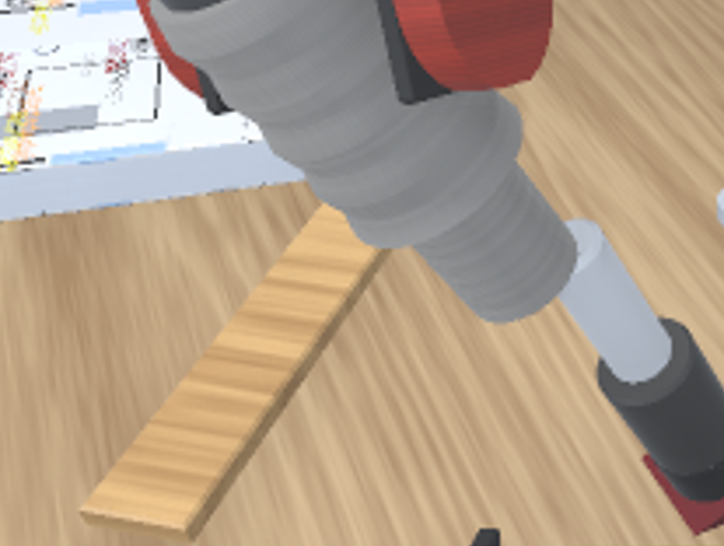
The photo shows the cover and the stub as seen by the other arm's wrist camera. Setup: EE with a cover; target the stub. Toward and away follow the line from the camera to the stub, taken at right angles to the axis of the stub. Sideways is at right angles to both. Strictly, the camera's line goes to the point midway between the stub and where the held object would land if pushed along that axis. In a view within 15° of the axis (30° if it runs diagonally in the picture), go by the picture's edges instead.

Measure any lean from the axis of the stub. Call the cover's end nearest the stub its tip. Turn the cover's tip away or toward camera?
away
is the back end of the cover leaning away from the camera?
yes
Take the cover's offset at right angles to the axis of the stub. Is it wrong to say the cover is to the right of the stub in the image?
Yes
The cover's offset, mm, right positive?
-6 mm
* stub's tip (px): (565, 243)
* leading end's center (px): (524, 274)
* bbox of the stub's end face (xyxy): [537, 219, 592, 267]
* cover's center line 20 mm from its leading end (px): (423, 155)
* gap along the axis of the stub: 0.001 m
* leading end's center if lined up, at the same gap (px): (562, 239)
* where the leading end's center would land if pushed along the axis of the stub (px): (527, 277)
